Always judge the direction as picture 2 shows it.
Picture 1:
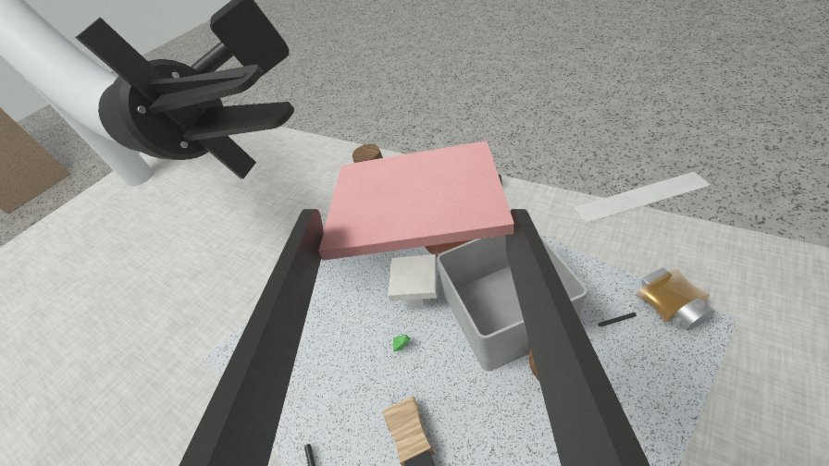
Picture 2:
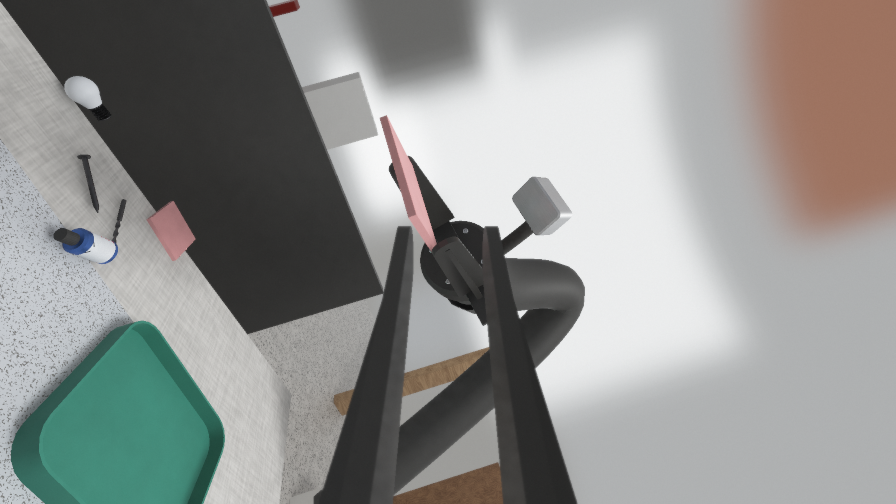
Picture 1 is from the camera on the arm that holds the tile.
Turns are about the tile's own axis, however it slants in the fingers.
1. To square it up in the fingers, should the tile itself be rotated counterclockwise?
Yes
